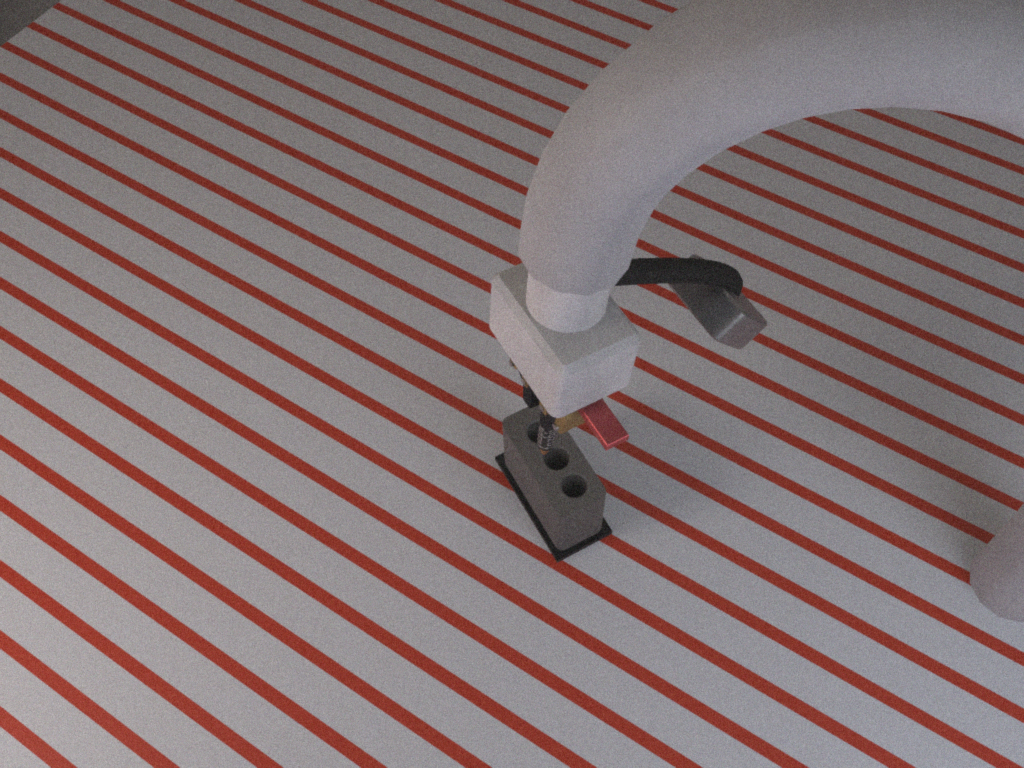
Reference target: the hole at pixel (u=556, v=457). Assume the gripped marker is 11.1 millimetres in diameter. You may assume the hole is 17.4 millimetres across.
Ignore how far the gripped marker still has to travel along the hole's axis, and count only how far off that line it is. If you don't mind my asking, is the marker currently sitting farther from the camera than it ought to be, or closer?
closer

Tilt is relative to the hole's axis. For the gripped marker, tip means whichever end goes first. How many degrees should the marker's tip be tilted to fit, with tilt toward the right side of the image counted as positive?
4°

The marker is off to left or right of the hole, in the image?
Left

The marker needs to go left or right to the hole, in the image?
Right
